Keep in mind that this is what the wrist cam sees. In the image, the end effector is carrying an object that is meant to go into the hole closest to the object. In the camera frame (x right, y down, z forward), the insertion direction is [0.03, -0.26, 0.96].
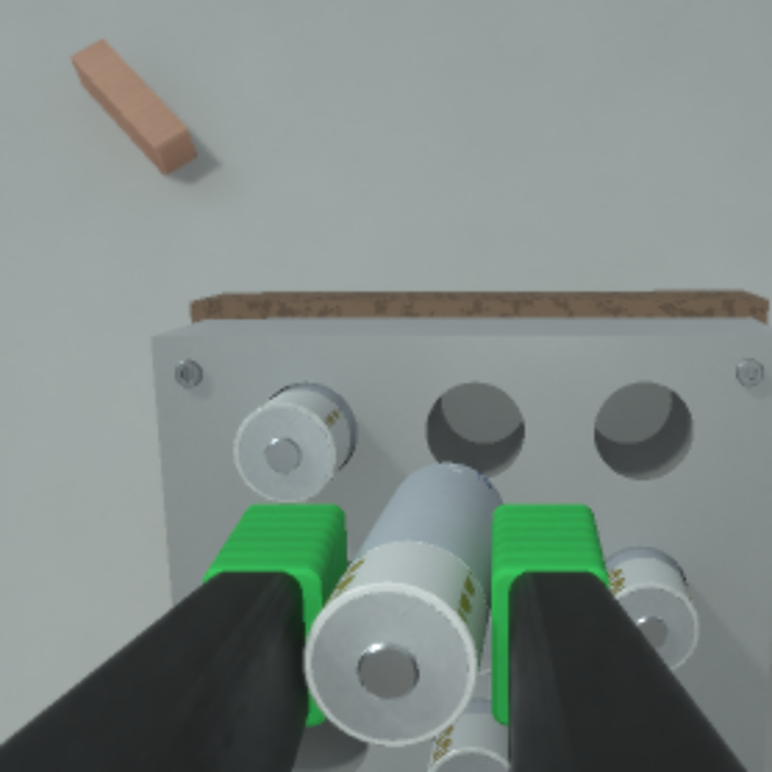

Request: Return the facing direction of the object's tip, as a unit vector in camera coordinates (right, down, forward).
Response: [0.05, -0.26, 0.96]

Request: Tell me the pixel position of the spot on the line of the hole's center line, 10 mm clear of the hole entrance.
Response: x=471, y=443

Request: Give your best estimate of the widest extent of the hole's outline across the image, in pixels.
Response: 99

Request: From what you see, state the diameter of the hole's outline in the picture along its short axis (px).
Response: 97

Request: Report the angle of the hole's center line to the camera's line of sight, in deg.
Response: 10

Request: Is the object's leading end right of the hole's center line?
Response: No

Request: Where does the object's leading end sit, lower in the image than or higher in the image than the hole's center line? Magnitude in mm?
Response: 4 mm lower

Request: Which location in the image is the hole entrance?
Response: x=475, y=431

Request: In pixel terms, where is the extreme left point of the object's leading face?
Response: x=388, y=519

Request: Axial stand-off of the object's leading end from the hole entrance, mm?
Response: Can't tell exactly when looking along the axis: roughly 30 to 50 mm. A side view would settle it.

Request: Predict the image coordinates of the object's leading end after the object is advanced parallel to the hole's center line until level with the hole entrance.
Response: x=466, y=455

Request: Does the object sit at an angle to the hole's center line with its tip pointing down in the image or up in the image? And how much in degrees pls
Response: 0°

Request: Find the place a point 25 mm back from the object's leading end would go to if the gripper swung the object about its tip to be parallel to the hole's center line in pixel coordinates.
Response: x=430, y=579

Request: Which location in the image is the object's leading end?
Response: x=447, y=520

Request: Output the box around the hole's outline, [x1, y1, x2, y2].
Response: [426, 382, 524, 479]

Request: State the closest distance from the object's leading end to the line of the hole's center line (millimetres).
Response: 4
